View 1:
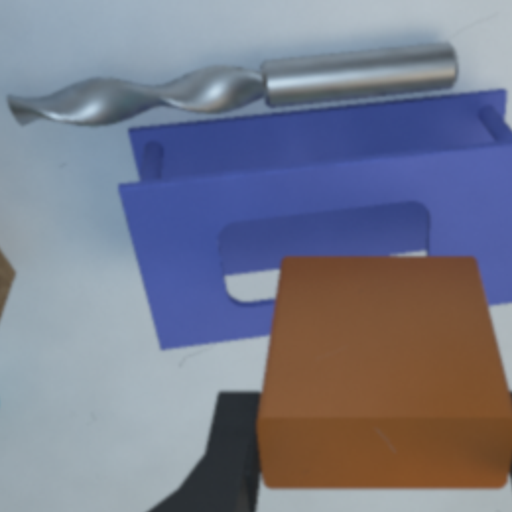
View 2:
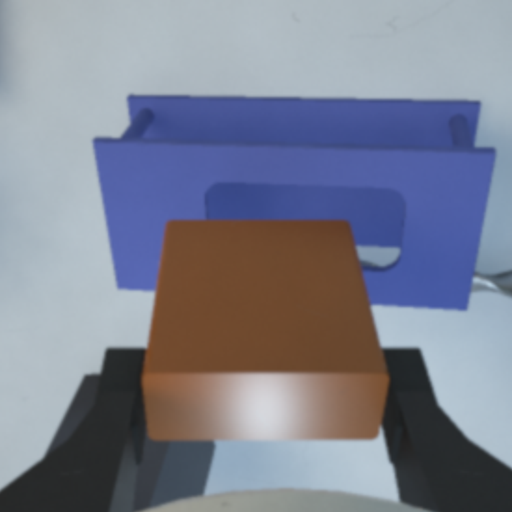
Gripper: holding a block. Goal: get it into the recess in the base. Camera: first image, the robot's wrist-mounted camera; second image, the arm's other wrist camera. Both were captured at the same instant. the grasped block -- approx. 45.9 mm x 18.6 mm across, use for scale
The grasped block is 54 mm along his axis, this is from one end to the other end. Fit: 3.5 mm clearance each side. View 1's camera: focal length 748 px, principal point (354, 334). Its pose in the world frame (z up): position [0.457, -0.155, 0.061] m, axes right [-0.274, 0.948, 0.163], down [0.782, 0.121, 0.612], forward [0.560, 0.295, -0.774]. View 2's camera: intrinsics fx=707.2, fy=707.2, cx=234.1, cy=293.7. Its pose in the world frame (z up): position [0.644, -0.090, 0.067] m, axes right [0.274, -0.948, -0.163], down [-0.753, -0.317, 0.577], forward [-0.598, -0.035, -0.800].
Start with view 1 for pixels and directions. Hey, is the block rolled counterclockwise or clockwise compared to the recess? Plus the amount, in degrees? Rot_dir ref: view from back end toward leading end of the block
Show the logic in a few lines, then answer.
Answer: Across its leading end, its midline runs from (282, 289) to (474, 289)
Matched to the recess, that would run from (282, 292) to (474, 285)
So it's rolled about 3° clockwise
Answer: 3° clockwise
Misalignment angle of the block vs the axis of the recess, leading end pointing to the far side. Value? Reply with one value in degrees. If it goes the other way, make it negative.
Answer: 3
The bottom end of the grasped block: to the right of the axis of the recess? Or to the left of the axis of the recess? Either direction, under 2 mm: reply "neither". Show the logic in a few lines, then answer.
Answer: Leading end at (378, 289), recess at (327, 255)
Gap along the axis ≈ 15.2 mm
Pushed straight in, it lands at (367, 255)
Its miss has a component of 38.3 px right
Scale that way ≈ 3.94 px/mm
Offset = 38.3 / 3.94 = 9.7 mm
Answer: Right
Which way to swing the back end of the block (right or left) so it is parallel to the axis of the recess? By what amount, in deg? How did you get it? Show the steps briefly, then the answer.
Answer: Leading end at (378, 289)
50 mm back along its center line: (385, 438)
If it were straight, that would be at (428, 439)
The difference has a component of 41.0 px left
At about 5.36 px/mm, that's 41.0 / 5.36 = 7.6 mm
Its back end leans asin(7.6 / 50) = 9° that way, so its leading end points right
Answer: 9° right
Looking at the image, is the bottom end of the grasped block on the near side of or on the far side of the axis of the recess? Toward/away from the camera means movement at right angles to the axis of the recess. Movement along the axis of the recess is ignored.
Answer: Far side
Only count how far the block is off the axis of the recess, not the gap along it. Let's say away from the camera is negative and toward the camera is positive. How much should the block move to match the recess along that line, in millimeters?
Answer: +3.3 mm
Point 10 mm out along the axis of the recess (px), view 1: (332, 277)
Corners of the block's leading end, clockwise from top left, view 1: (280, 255), (478, 255), (470, 320), (284, 320)
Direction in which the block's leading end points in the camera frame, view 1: [0.00, -0.60, 0.80]
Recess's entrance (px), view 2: (302, 227)
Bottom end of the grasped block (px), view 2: (257, 251)
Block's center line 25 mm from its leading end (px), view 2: (260, 313)
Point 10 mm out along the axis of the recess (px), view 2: (299, 247)
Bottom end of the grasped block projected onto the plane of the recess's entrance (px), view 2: (265, 221)
